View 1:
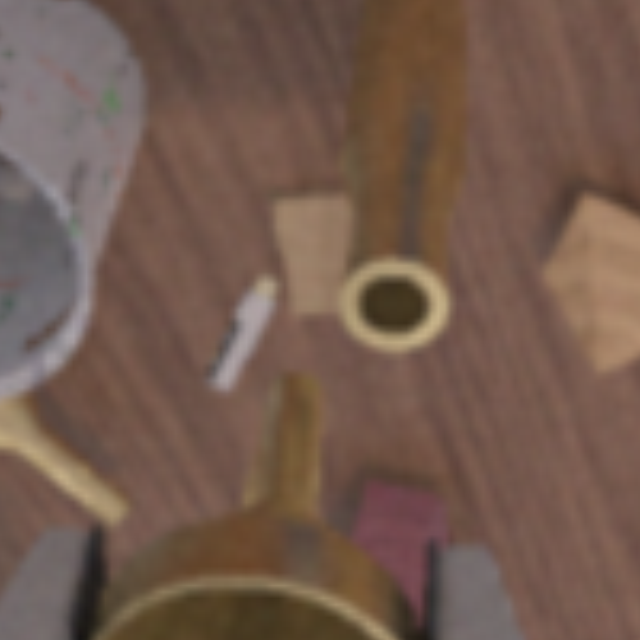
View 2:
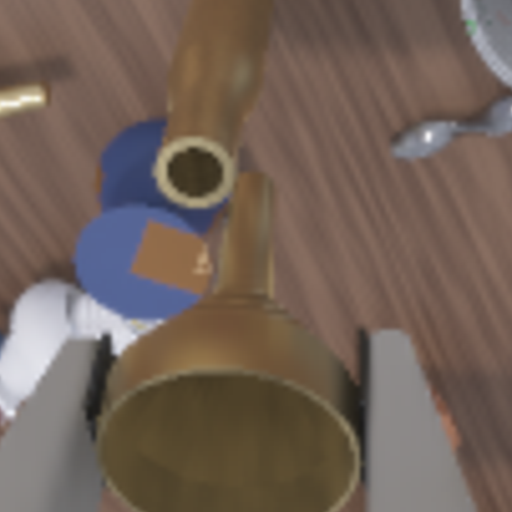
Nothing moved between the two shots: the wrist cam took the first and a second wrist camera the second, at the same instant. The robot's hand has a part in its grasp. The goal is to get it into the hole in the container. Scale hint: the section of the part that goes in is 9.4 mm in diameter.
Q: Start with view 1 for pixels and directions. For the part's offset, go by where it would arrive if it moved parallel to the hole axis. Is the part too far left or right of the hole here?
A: left
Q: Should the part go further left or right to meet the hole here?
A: right
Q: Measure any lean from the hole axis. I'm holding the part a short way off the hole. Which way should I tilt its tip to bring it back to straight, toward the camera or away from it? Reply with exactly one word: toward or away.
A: toward
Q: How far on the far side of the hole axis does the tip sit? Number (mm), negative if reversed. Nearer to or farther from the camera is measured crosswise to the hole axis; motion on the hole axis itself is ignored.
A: 5.7
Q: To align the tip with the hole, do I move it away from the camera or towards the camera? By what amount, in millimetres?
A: towards, 5.7 mm
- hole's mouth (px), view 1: [393, 305]
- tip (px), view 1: [296, 394]
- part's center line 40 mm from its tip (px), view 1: [269, 578]
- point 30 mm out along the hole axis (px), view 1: [384, 437]
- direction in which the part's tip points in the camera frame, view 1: [0.03, -0.59, 0.81]
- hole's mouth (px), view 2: [195, 173]
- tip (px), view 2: [254, 188]
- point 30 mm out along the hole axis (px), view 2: [176, 259]
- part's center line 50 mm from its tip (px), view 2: [233, 396]
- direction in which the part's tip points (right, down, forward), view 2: [0.01, -0.66, 0.75]
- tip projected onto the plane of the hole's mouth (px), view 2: [259, 147]
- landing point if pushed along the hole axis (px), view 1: [306, 328]
